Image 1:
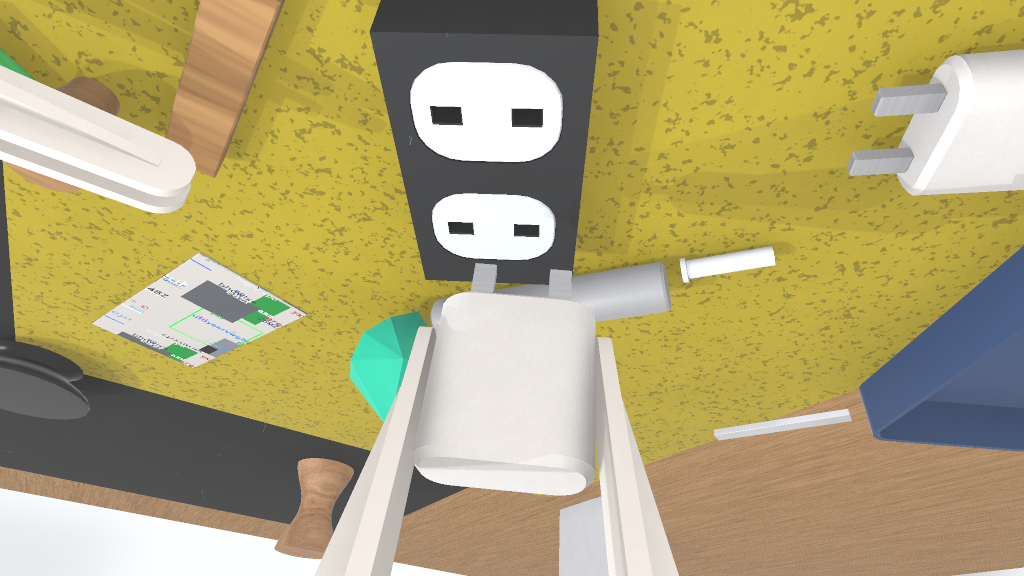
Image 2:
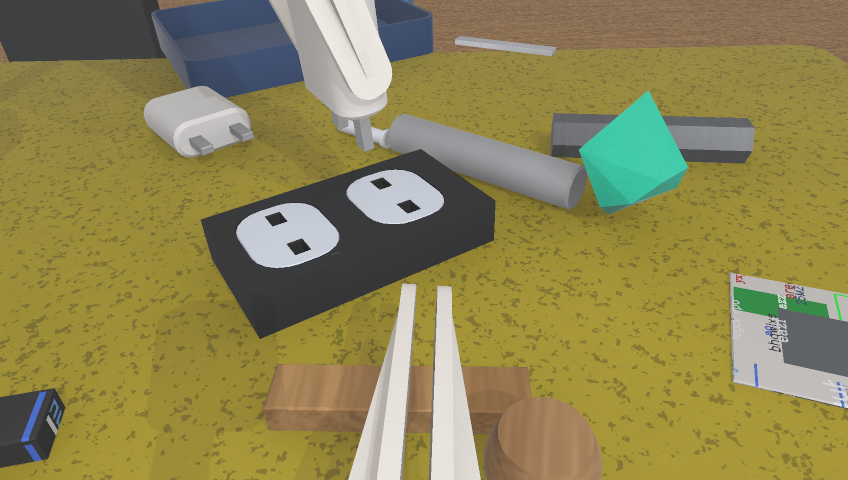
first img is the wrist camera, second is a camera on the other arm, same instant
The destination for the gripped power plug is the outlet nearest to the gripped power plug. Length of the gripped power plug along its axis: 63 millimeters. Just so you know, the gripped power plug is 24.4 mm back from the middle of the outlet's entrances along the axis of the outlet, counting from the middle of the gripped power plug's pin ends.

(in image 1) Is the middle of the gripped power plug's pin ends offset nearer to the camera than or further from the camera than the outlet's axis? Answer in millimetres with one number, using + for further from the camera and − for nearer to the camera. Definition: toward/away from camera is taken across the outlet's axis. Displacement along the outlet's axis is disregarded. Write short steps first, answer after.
Image 1: leading end at [523, 270], outlet at [493, 229]
Image 2: leading end at [353, 136], outlet at [394, 194]
Let g be the gap along the axis, d the offset away from image 1's camera, and s the offset to the right in image 1
s ≈ 10.4 mm
In image 1 it looks 11.0 mm out along the axis: 0.76 g + 0.65 d - 0.02 s = 11.0
In image 2 it looks -14.3 mm across the axis (right is positive): 0.91 d - 0.41 s = -14.3
Solving: g = 24.2 mm, d = -11.0 mm
Answer: -11.0

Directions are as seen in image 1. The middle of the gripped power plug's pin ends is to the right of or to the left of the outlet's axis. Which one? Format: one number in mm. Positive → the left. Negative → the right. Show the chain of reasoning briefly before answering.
Leading end at [523, 270], outlet at [493, 229]
Gap along the axis ≈ 24.4 mm
Pushed straight in, it lands at [527, 209]
Its miss has a component of 31.8 px to the right
Scale that way ≈ 3.06 px/mm
Offset = 31.8 / 3.06 = 10.4 mm
Answer: -10.4

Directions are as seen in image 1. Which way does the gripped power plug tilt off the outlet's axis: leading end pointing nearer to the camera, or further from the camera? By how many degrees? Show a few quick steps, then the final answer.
Leading end at [523, 270]
50 mm back along its center line: [507, 423]
If it were straight, that would be at [513, 431]
The difference has a component of 6.2 px nearer to the camera
At about 1.6 px/mm, that's 6.2 / 1.6 = 3.9 mm
Its tail end leans asin(3.9 / 50) = 4° that way, so its leading end points further from the camera
Answer: Further, 4 deg

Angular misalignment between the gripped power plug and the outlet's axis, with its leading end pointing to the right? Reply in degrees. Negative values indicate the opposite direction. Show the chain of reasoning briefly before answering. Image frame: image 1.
Leading end at [523, 270]
50 mm back along its center line: [507, 423]
If it were straight, that would be at [513, 431]
The difference has a component of 6.6 px to the left
At about 4.09 px/mm, that's 6.6 / 4.09 = 1.6 mm
Its tail end leans asin(1.6 / 50) = 2° that way, so its leading end points to the right
Answer: 2

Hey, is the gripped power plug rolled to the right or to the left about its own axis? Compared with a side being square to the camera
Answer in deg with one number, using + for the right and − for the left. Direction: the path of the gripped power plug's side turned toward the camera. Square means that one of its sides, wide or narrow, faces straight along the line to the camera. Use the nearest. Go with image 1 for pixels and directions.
-2

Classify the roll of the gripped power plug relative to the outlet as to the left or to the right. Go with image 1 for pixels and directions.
Right

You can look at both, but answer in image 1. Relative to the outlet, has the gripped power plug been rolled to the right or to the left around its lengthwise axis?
Right

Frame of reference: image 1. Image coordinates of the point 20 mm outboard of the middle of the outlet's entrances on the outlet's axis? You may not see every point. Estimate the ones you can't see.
[488, 277]

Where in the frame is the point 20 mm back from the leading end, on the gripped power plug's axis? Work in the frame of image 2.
[344, 87]

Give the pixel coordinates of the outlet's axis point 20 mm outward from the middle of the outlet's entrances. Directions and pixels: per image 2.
[391, 149]

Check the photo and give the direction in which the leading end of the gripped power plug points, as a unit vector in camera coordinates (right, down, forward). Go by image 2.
[0.09, 0.77, 0.63]

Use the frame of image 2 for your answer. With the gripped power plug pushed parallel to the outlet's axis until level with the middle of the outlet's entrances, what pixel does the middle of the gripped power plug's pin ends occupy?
[359, 190]

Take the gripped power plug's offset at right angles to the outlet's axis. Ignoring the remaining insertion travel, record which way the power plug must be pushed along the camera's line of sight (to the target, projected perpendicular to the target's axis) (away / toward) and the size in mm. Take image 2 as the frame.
Toward, 5.5 mm

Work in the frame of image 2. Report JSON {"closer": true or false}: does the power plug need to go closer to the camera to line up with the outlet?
{"closer": true}
